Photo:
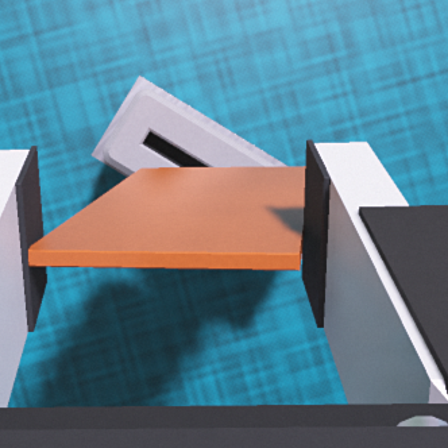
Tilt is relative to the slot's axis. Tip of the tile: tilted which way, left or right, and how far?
11° to the right

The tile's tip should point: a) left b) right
a

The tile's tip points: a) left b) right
b

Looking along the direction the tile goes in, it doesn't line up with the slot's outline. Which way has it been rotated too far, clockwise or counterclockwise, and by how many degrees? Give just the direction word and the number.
counterclockwise 33

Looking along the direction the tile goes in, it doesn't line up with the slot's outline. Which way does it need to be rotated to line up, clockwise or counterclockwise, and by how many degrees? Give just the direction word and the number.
clockwise 33

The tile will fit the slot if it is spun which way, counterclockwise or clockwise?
clockwise

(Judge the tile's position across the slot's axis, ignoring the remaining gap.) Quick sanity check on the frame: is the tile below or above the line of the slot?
Above

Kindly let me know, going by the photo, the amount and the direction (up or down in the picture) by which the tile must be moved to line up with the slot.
Down, 2.4 mm

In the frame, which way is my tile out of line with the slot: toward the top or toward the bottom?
top

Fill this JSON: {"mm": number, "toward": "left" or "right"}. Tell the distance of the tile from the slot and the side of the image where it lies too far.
{"mm": 0.9, "toward": "right"}

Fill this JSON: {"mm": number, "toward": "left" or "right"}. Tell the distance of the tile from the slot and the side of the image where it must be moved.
{"mm": 0.9, "toward": "left"}

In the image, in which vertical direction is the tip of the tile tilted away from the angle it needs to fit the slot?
Up

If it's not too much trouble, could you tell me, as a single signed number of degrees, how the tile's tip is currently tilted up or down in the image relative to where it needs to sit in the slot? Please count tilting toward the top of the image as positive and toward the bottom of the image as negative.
+6°

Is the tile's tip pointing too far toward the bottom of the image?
No
